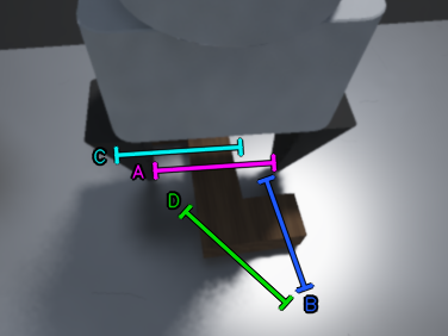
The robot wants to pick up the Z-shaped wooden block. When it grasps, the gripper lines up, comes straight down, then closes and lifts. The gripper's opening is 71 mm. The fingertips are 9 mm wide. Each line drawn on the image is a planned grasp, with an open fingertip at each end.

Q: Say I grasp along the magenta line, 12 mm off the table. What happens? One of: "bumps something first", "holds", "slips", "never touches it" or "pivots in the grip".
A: holds
